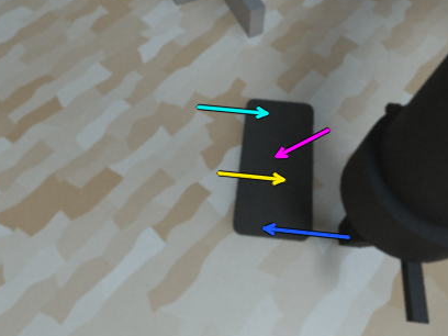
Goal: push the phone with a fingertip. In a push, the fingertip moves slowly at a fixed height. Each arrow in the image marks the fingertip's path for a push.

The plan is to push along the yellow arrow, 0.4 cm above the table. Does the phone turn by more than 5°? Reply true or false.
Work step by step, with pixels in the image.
The push goes from [219, 173] to [283, 179].
In the image, it goes mostly right.
The center of mass is at [275, 163].
The push's line passes below the center of mass.
Pushing right, below the center of mass, turns it counterclockwise.
Answer: true
